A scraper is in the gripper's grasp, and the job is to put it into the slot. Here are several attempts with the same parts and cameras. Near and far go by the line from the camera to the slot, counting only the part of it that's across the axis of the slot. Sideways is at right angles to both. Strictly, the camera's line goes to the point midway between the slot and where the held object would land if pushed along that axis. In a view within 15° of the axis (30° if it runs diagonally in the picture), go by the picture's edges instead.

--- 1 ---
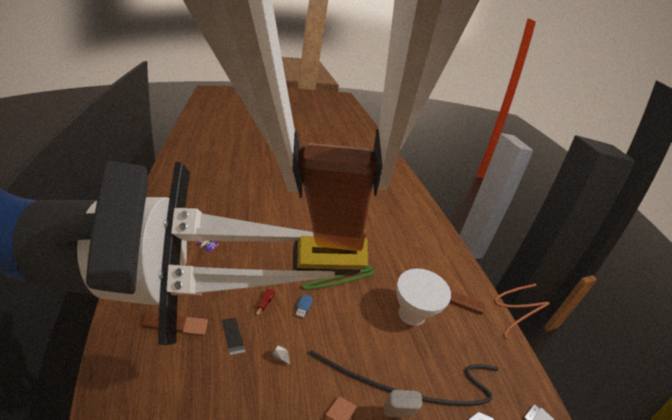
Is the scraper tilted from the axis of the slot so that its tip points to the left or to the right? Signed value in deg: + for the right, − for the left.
+12
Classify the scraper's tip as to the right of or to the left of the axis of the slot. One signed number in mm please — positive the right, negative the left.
-0.1
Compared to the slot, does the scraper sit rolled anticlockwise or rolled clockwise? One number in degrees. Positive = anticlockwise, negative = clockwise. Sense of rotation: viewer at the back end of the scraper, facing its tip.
-8
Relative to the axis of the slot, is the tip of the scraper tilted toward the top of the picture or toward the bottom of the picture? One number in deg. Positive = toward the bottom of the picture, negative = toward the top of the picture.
+6
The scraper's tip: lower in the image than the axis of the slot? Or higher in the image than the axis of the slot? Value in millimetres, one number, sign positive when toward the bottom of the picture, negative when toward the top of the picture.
+0.8
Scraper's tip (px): x=339, y=247
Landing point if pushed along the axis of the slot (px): x=334, y=252
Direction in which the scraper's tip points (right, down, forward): [0.02, 0.40, 0.92]
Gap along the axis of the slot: 13.0 mm

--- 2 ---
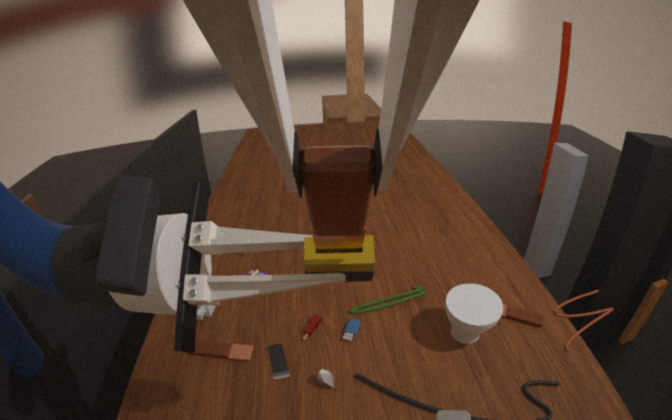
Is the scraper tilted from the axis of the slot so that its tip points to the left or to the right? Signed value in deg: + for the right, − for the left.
0
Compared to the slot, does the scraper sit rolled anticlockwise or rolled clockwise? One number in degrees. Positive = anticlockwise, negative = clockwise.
0
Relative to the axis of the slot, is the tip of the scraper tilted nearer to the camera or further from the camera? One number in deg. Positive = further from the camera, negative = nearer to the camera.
0
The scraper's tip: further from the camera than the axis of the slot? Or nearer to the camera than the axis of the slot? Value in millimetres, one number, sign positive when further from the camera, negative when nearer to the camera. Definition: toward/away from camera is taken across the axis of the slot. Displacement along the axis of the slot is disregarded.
-0.8
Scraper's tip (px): x=339, y=247
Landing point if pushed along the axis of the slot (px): x=339, y=251
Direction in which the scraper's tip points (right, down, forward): [0.01, 0.40, 0.92]
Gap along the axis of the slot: 7.4 mm

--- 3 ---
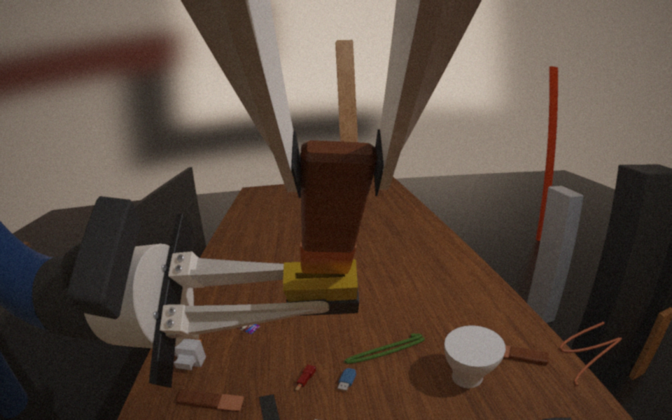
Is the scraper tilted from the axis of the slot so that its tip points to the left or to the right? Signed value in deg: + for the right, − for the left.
-6
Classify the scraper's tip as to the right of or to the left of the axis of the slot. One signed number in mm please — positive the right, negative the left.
+3.0
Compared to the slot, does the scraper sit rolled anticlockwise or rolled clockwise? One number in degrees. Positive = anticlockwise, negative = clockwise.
-2
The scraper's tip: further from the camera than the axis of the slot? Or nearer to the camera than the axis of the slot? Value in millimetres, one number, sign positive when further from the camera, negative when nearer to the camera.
-0.6
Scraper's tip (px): x=325, y=272
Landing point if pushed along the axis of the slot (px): x=325, y=275
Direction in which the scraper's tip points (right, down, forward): [-0.07, 0.56, 0.82]
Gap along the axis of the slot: 3.4 mm

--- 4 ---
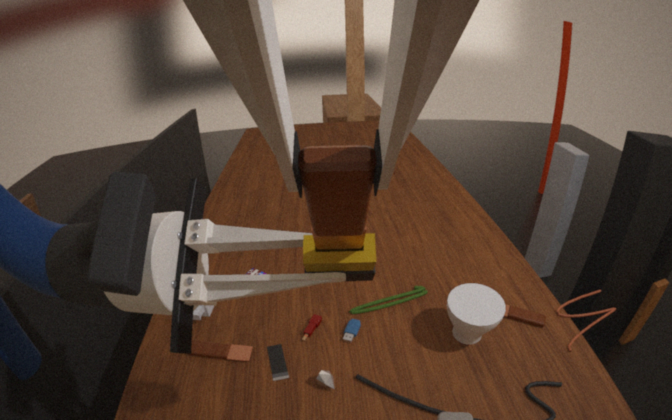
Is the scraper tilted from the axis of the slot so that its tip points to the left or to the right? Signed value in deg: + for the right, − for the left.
0
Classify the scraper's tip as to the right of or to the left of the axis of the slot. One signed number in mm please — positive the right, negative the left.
0.0
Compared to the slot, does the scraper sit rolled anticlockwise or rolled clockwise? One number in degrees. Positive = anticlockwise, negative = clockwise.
0
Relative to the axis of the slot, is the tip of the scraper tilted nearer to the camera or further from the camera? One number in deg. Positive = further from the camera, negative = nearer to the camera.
0
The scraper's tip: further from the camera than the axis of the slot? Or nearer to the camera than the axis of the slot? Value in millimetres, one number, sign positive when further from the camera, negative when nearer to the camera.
0.0
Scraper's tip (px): x=339, y=247
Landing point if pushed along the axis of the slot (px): x=339, y=248
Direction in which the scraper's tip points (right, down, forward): [0.02, 0.40, 0.92]
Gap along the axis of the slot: 0.8 mm

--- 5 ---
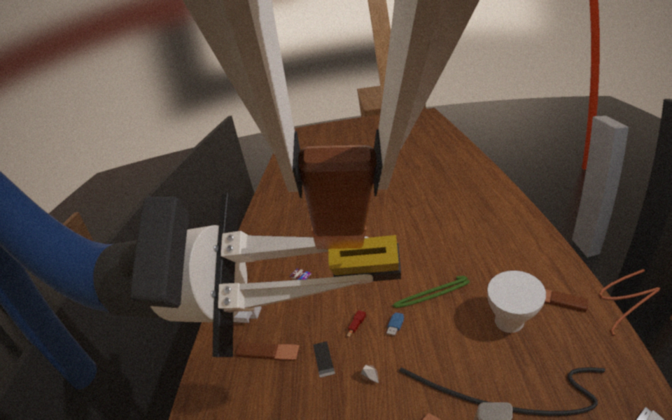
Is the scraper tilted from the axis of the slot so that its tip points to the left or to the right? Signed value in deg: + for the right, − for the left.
-9
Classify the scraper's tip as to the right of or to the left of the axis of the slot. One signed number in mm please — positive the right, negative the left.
-10.7
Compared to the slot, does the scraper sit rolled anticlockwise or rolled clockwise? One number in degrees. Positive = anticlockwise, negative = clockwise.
-1
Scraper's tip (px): x=339, y=247
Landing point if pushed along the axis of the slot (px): x=342, y=253
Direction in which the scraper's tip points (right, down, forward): [0.02, 0.40, 0.92]
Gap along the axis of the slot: 11.4 mm

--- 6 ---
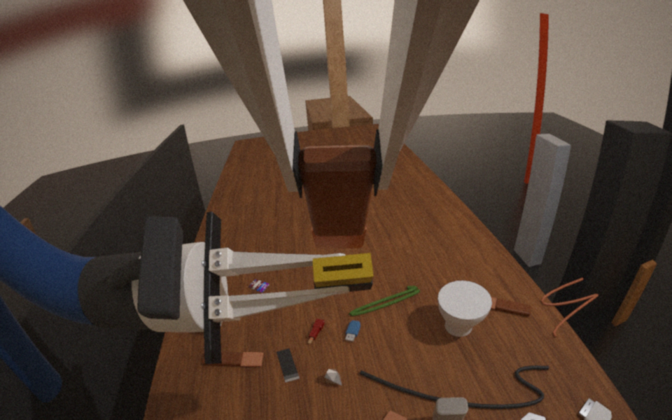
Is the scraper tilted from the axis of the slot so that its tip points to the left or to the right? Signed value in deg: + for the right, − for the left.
0
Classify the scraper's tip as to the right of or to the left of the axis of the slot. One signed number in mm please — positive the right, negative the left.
-2.1
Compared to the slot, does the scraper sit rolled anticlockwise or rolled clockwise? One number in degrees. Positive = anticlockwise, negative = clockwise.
-4
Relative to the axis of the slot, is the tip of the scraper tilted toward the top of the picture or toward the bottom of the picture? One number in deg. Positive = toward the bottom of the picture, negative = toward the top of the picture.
0
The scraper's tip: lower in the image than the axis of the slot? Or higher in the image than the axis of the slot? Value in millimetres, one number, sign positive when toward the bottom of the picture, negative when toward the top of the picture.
+0.5
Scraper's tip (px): x=339, y=247
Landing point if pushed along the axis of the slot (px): x=339, y=268
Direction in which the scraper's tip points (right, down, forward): [0.02, 0.40, 0.92]
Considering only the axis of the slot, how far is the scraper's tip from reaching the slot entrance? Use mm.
Unclear when looking along the axis: about 38 to 63 mm. A side view would help.

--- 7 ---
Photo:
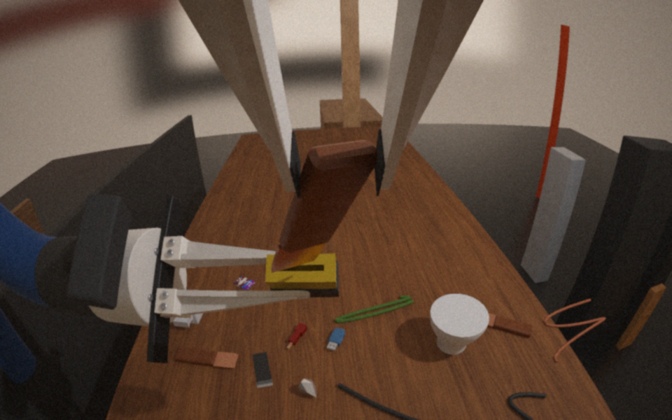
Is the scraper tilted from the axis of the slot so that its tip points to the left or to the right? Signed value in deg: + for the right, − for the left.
-19
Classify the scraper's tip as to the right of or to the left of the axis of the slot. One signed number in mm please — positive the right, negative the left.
-3.2
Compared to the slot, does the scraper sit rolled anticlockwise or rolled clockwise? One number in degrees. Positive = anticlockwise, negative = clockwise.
+22
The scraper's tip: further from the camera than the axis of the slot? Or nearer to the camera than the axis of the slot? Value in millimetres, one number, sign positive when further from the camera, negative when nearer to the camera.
-1.1
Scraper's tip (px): x=292, y=266
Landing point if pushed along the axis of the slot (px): x=296, y=272
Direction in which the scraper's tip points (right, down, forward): [-0.28, 0.51, 0.81]
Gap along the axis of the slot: 13.7 mm

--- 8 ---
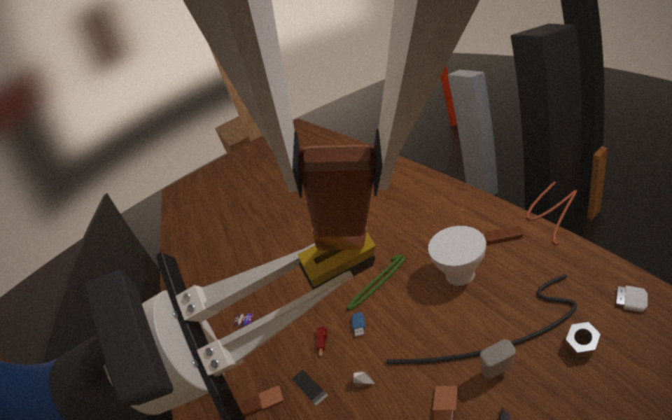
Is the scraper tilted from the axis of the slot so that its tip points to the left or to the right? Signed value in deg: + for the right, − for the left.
0
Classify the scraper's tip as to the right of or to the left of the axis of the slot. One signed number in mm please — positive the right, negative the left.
+1.9
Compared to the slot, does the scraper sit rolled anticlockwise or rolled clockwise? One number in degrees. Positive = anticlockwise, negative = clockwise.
-28
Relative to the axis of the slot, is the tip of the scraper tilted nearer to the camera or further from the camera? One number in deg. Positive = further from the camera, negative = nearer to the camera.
0
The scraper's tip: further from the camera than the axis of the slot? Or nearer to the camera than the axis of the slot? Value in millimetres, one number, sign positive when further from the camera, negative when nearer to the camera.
+0.4
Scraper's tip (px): x=340, y=249
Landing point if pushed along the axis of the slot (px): x=340, y=249
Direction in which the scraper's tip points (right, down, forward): [0.02, 0.41, 0.91]
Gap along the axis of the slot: 0.2 mm
